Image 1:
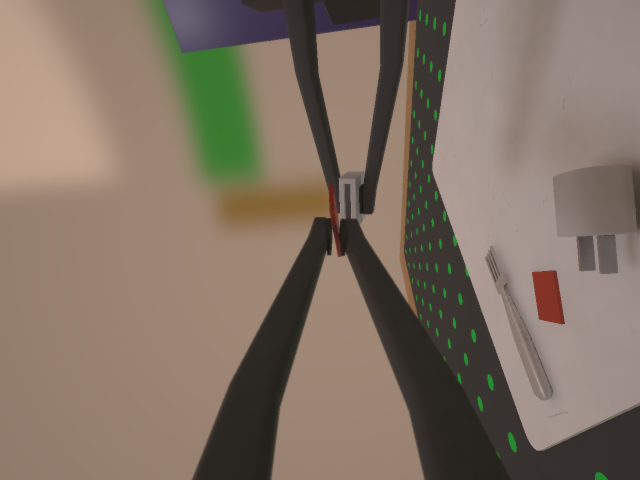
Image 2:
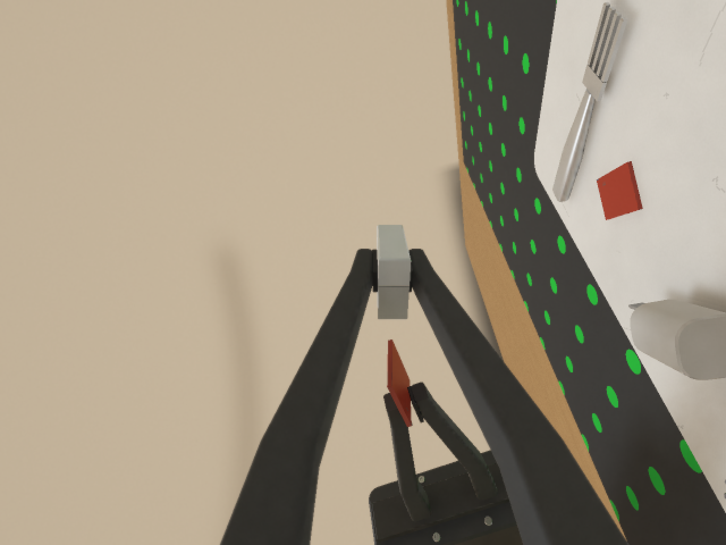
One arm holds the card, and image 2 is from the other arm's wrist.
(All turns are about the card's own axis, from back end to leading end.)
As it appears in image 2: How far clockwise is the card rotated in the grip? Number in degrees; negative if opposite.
13

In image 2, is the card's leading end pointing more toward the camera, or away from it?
Toward
